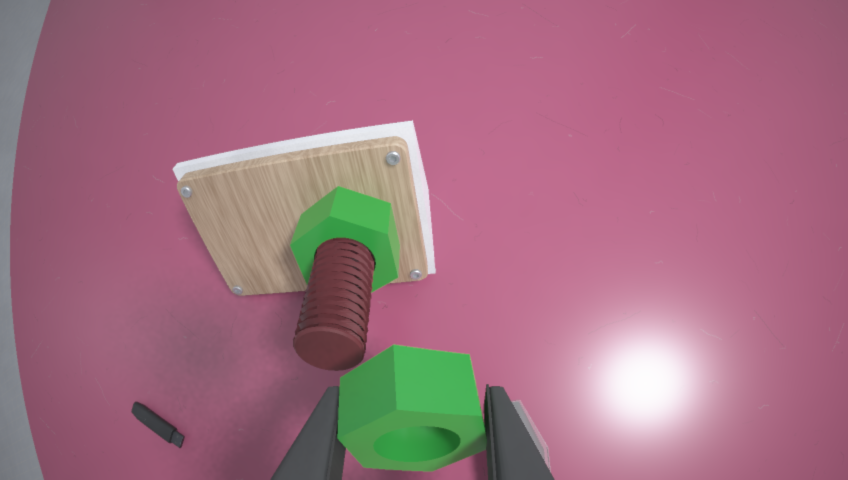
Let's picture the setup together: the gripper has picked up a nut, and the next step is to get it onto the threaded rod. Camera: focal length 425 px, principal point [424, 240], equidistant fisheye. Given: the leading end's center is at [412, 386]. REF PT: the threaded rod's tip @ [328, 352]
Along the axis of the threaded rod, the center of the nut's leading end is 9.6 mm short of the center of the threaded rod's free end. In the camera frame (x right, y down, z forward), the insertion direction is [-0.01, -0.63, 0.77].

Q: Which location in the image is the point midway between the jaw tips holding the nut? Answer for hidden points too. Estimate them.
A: [415, 397]

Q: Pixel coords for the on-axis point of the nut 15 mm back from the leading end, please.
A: [415, 429]

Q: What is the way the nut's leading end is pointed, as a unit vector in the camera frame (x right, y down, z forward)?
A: [-0.08, -0.61, 0.79]

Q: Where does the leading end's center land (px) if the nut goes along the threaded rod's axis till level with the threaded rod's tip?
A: [412, 360]

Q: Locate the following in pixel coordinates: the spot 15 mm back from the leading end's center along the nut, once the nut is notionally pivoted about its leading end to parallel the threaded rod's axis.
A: [411, 429]

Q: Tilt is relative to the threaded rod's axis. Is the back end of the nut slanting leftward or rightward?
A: It slants rightward.

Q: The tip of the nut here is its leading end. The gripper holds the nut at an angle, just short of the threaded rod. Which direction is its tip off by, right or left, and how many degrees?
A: Left, 4 degrees

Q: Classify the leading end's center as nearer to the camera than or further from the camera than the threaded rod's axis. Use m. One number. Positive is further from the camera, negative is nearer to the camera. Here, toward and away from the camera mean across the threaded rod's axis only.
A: 0.000

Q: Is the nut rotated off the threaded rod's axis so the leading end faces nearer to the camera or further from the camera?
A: further

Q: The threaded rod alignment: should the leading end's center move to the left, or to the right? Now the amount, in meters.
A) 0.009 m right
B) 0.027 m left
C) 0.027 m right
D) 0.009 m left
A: B

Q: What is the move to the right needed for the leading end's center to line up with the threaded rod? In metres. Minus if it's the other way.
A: -0.027

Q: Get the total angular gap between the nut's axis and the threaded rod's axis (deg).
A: 5
